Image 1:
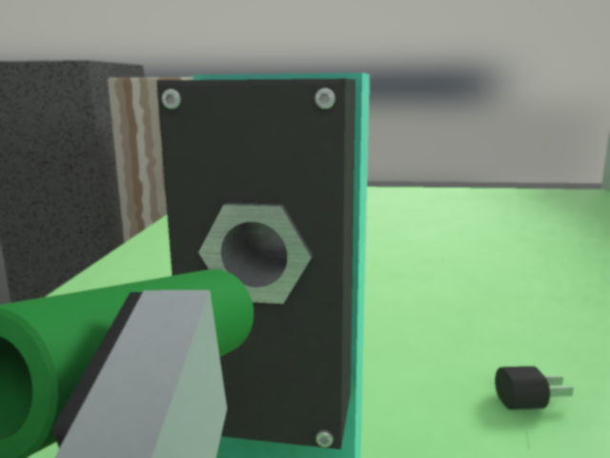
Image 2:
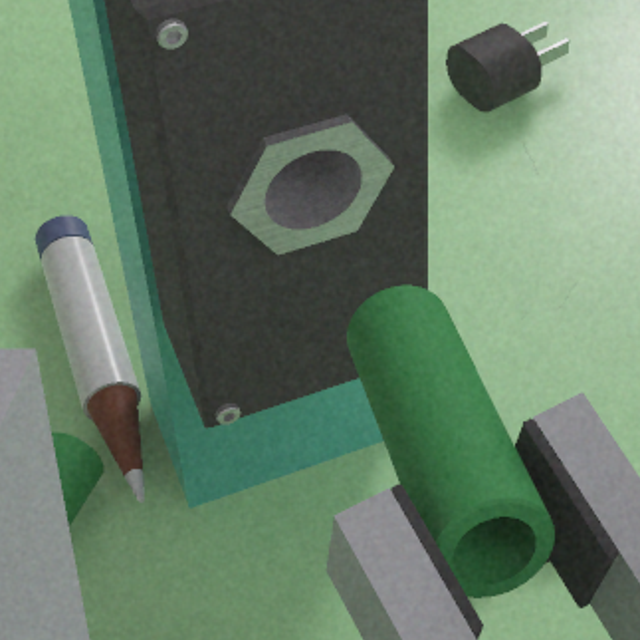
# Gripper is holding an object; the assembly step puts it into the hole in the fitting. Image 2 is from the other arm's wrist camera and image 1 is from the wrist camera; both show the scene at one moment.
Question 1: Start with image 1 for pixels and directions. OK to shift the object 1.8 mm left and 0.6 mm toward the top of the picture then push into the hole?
Not yet. Swing the object's tail end 8° right and 14° toward the bottom of the picture, pivoting on its tip. Then make that move, and push it straight in.
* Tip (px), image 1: (214, 311)
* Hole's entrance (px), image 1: (253, 255)
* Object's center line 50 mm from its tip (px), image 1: (58, 363)
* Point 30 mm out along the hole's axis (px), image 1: (222, 290)
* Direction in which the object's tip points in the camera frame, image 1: [0.30, -0.01, 0.95]
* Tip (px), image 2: (398, 330)
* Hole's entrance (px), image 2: (313, 190)
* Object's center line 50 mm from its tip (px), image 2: (473, 501)
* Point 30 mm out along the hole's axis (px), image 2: (367, 289)
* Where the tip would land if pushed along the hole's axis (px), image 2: (322, 190)
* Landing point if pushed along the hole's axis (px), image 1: (259, 257)

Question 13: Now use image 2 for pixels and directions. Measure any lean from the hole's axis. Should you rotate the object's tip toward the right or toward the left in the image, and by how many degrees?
Toward the left, 3°

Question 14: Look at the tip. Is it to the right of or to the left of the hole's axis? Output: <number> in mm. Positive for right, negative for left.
1.5

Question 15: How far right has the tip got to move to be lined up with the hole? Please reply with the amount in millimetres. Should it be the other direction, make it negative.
-1.5
